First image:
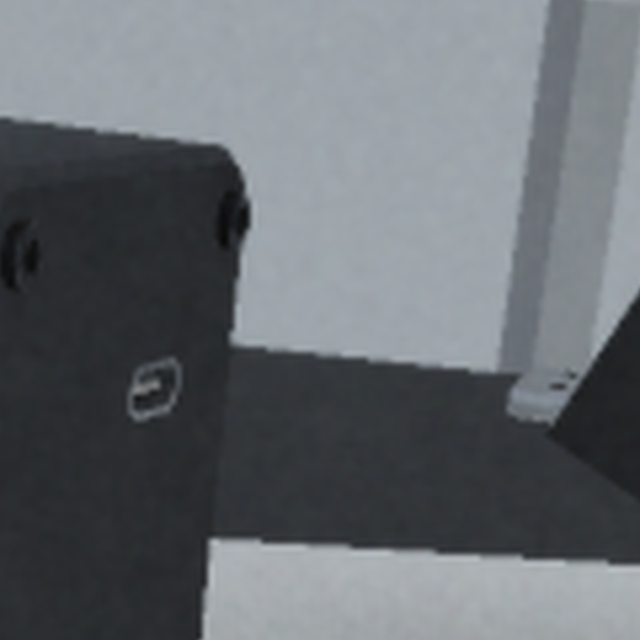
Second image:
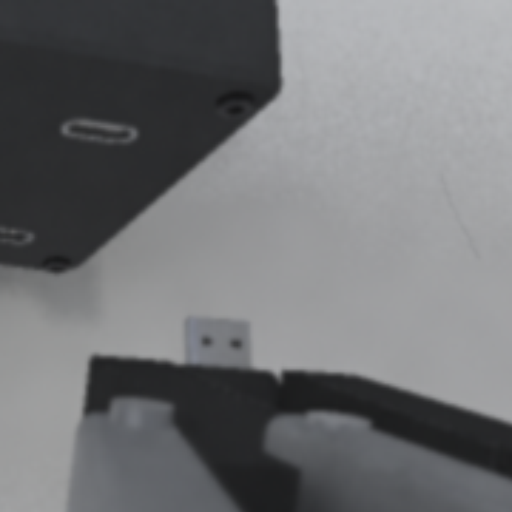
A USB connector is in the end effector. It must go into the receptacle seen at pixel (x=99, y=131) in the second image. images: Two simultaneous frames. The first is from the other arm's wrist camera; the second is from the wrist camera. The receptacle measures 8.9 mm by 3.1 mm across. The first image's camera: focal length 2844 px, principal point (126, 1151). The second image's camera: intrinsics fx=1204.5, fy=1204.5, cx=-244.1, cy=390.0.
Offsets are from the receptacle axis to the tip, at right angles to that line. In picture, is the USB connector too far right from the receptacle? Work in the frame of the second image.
Yes
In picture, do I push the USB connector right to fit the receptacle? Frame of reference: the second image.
No
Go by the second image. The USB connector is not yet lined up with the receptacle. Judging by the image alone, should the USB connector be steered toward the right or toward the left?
Toward the left
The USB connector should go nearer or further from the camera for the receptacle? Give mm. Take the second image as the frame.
Nearer, 5 mm.
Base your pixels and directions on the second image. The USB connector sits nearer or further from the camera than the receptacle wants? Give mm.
Further, 5 mm.
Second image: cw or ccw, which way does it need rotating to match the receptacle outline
cw
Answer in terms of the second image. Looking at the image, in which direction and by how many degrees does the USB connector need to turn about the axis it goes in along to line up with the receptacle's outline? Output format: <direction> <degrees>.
clockwise 8
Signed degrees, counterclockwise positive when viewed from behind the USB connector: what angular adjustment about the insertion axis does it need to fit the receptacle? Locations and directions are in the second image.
-8
